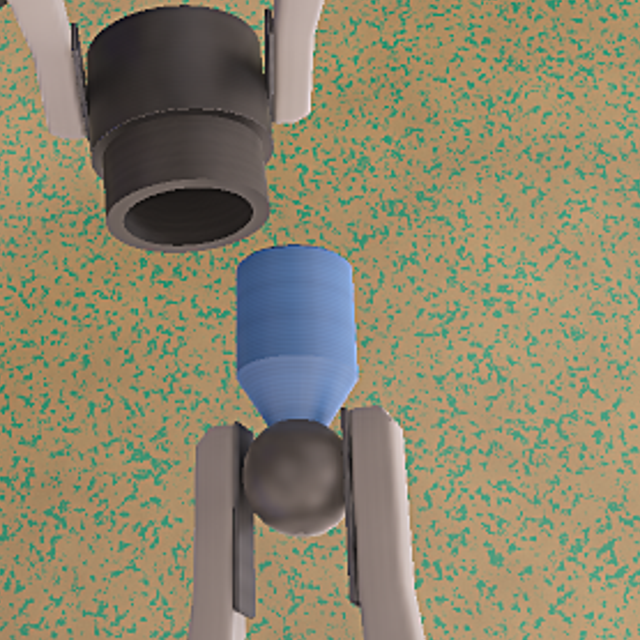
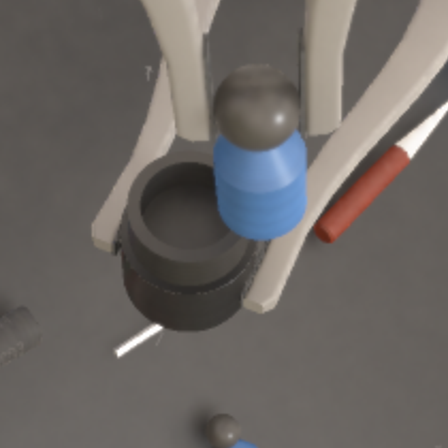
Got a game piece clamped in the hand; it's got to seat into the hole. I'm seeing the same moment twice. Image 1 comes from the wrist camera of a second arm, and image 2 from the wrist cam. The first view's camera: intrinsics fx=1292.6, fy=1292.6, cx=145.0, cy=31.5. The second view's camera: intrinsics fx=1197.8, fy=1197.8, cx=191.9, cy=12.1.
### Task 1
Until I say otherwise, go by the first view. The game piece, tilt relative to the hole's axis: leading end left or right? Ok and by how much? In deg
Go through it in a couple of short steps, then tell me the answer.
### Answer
Leading end at (293,268)
30 mm back along its center line: (301,528)
If it were straight, that would be at (330,529)
The difference has a component of 29.5 px left
At about 9.46 px/mm, that's 29.5 / 9.46 = 3.1 mm
Its rear end leans asin(3.1 / 30) = 6° that way, so its leading end points right
Answer: Right, 6°
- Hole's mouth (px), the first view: (188,217)
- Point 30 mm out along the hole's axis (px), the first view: (211,463)
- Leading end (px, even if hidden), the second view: (262,203)
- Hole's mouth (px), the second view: (189,204)
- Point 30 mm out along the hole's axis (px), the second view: (191,102)
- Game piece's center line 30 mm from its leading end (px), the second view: (255,84)
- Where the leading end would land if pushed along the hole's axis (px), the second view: (259,227)
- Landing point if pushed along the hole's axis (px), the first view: (285,206)
